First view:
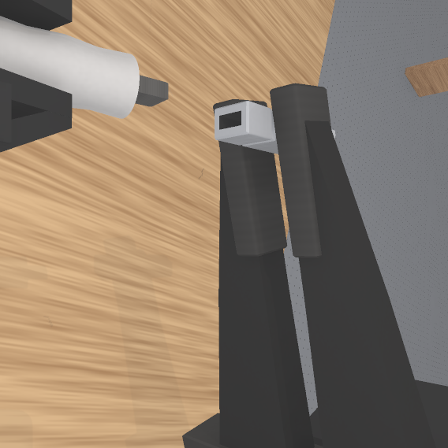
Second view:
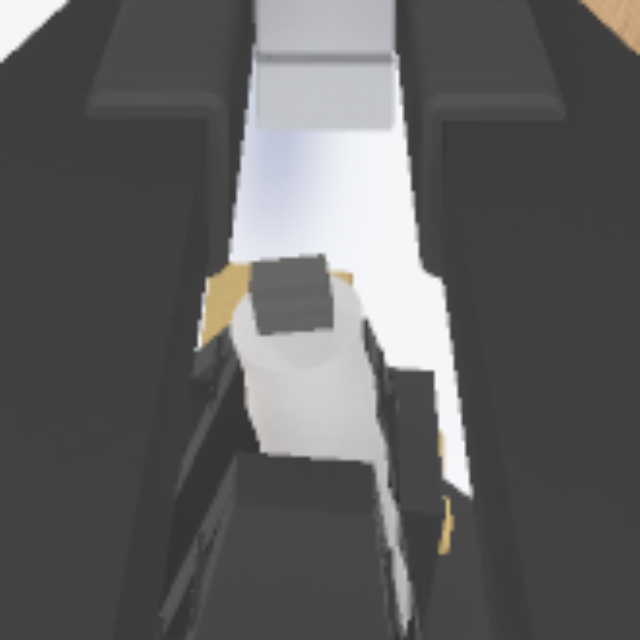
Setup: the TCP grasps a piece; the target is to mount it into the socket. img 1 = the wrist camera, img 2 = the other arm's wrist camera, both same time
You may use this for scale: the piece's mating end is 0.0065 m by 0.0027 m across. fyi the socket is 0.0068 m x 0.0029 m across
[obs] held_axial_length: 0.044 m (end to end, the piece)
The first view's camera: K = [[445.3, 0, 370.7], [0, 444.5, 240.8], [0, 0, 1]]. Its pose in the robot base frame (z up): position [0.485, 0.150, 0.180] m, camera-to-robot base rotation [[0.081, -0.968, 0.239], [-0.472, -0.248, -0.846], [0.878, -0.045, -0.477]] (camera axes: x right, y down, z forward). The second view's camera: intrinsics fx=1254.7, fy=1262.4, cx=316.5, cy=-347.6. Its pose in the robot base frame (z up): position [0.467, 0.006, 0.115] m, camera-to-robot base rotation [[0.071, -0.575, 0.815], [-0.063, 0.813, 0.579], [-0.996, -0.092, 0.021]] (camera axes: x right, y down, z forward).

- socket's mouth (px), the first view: (229, 120)
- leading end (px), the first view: (160, 95)
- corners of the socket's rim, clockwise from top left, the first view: (219, 115), (241, 110), (241, 125), (219, 129)
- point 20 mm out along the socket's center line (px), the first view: (132, 92)
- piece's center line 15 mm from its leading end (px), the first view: (53, 69)
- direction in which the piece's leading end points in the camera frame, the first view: [0.66, 0.00, 0.76]
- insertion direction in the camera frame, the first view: [0.54, 0.00, 0.84]
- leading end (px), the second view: (286, 270)
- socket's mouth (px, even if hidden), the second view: (325, 104)
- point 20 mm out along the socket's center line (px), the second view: (324, 294)
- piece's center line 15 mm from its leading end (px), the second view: (311, 397)
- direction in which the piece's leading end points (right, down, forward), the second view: [-0.14, -0.92, -0.36]
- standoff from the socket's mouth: 17 mm
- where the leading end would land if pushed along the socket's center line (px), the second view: (285, 105)
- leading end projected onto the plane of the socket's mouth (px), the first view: (240, 119)
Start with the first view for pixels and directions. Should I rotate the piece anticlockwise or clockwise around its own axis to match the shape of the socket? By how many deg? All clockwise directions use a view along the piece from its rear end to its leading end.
0°
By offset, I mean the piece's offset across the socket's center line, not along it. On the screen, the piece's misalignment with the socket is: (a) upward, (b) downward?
(a) upward
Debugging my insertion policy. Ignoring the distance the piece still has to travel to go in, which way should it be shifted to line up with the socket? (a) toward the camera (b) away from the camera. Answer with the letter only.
b
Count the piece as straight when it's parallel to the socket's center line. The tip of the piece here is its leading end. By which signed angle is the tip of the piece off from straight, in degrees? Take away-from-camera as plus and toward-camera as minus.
-8°
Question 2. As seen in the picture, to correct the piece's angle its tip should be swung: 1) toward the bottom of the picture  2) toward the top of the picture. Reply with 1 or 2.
1
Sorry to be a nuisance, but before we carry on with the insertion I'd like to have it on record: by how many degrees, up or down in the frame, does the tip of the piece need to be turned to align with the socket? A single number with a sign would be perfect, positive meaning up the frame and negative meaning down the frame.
-2°
